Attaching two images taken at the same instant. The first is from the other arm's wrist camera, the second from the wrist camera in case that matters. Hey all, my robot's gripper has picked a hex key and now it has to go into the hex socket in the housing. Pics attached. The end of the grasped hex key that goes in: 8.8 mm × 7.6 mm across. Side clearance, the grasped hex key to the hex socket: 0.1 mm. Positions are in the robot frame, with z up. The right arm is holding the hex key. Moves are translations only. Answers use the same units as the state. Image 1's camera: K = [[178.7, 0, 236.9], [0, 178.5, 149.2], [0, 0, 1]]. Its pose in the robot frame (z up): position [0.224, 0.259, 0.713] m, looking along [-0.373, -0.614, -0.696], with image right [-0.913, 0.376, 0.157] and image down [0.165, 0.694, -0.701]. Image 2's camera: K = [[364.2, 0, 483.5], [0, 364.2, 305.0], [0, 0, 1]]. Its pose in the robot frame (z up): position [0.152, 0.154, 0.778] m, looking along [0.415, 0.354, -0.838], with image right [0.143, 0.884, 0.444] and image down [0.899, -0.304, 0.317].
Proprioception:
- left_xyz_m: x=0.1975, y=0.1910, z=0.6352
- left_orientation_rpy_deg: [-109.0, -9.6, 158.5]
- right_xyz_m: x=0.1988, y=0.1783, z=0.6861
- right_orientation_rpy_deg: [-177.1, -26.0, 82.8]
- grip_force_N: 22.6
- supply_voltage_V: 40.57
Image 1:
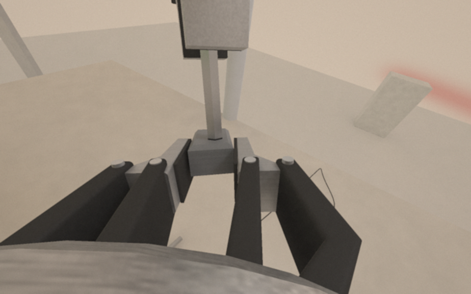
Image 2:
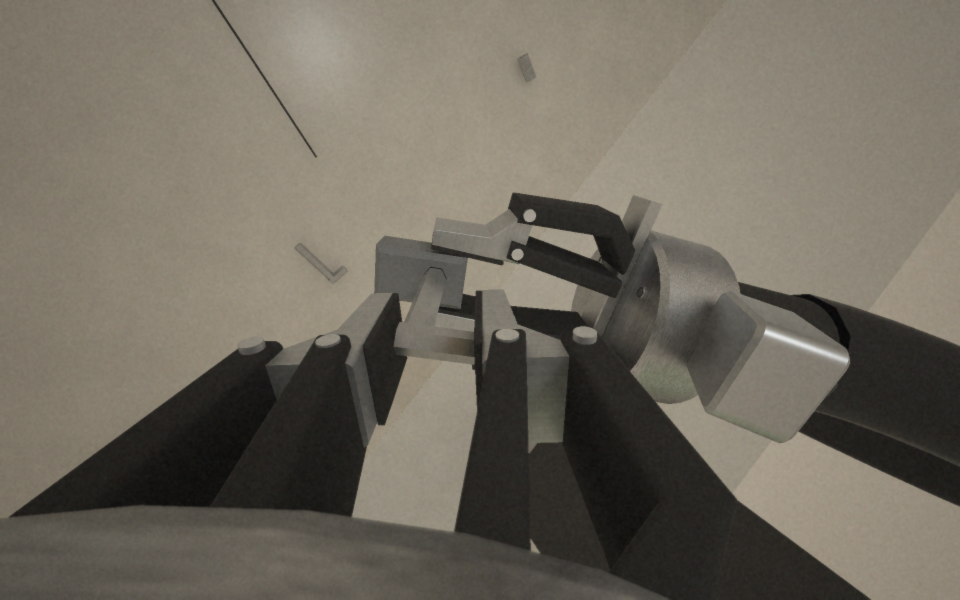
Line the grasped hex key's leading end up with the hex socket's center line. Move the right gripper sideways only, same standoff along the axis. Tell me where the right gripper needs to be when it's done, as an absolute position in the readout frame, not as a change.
x=0.1988, y=0.1783, z=0.6861
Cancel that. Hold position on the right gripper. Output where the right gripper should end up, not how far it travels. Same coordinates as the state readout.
x=0.1988, y=0.1783, z=0.6861
